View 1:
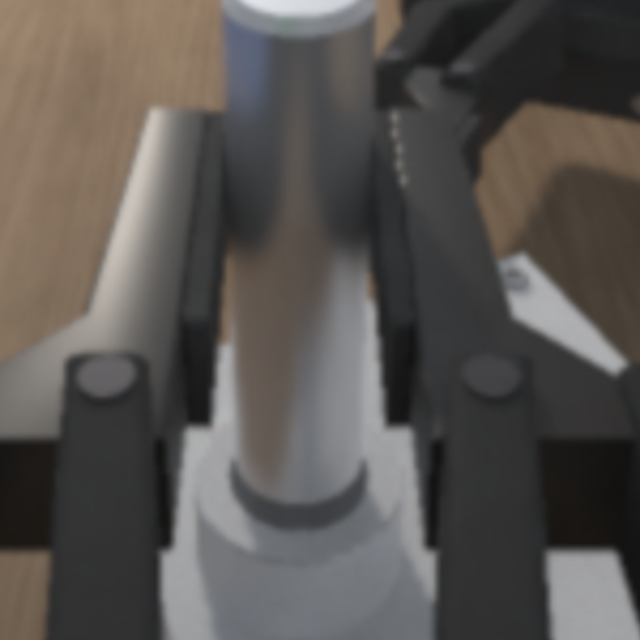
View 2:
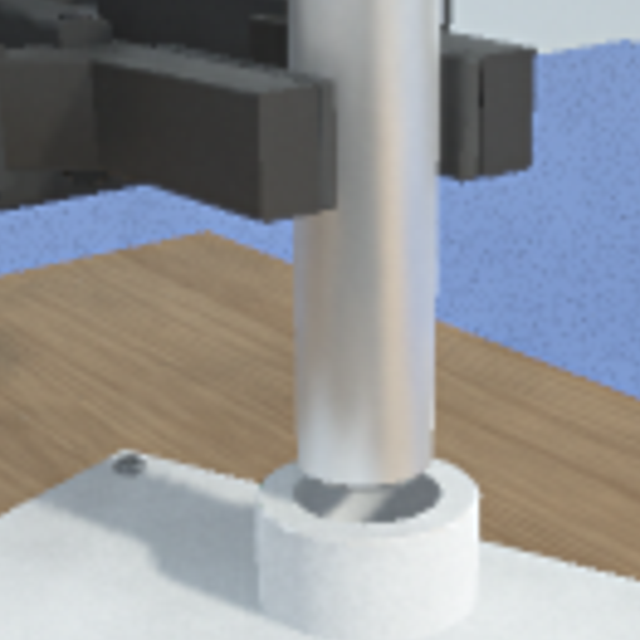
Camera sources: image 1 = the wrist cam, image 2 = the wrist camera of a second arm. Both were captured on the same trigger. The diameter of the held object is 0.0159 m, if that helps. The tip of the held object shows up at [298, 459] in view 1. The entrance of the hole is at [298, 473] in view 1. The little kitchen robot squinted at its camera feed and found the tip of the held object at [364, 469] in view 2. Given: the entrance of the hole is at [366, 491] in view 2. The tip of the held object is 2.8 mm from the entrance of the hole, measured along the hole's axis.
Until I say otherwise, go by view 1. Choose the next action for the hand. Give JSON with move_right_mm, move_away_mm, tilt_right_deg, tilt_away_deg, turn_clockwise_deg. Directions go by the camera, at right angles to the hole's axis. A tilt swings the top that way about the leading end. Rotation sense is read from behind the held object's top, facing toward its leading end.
{"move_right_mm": 0.0, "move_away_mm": 0.4, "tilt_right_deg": 0, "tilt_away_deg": 0, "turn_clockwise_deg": 0}
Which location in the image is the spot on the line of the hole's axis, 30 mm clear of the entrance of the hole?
[299, 284]
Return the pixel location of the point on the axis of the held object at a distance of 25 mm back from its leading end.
[298, 303]
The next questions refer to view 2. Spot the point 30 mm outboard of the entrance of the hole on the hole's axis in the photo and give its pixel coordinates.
[366, 246]
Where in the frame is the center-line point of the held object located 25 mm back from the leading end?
[364, 264]
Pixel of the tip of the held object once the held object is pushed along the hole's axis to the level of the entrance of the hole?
[364, 490]
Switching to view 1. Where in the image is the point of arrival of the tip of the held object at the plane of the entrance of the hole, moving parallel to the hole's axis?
[298, 475]
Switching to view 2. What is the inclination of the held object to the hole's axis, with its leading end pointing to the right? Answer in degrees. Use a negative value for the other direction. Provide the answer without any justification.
0
